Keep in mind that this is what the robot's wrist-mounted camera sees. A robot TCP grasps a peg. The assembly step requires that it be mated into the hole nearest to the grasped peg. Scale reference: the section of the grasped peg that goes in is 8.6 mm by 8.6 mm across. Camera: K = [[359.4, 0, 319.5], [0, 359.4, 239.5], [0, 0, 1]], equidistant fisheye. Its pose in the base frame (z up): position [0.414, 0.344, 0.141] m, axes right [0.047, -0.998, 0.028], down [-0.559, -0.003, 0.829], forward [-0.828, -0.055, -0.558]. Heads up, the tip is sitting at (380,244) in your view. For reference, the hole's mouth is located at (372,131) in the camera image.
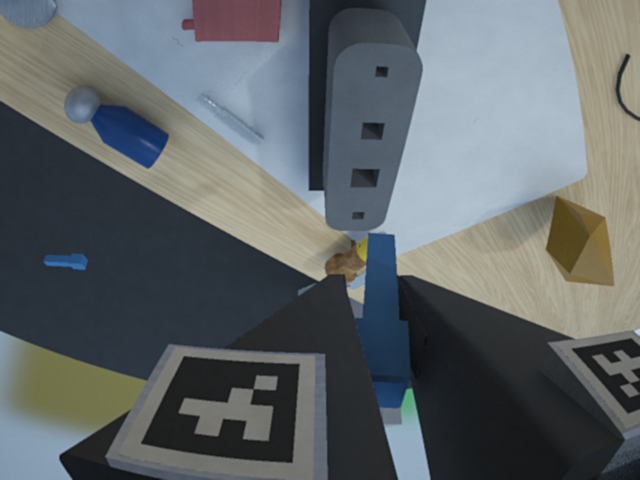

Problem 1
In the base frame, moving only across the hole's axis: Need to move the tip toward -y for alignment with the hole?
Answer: Yes
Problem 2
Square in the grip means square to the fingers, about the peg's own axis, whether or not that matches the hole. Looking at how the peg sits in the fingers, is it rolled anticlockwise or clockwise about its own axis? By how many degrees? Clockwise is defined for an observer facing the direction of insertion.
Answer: Anticlockwise, 2°
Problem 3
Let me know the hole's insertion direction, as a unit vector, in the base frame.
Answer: [0.00, 0.00, -1.00]
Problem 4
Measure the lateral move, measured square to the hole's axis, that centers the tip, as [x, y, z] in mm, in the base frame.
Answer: [0.1, -4.5, 0.0]
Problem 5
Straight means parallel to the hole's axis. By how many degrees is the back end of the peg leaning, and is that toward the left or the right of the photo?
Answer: 4°, toward the left.
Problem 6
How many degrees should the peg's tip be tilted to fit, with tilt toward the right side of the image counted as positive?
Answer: -4°
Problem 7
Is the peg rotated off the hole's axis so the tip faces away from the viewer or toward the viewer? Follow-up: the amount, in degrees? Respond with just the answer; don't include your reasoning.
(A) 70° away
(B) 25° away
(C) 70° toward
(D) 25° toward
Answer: B
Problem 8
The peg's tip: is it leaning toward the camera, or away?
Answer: away
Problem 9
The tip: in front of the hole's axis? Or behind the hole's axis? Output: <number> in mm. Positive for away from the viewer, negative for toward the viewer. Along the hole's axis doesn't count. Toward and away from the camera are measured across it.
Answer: -1.1
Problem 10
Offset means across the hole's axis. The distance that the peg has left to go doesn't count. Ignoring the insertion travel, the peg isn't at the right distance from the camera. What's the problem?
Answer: It's too close to the camera.
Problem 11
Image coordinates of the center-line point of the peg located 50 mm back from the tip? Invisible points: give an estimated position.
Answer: (377,372)
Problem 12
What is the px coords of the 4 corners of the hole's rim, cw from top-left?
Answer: (362,122), (384,123), (381,139), (360,139)
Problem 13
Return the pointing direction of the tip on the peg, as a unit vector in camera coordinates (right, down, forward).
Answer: [0.14, -0.54, 0.83]
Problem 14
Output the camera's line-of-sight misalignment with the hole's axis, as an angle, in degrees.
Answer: 40°
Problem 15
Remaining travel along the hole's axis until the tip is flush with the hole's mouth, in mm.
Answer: 57.6 mm
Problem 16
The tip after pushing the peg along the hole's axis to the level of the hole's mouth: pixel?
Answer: (362,131)
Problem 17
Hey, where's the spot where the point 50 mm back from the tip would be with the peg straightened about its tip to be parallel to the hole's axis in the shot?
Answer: (399,402)
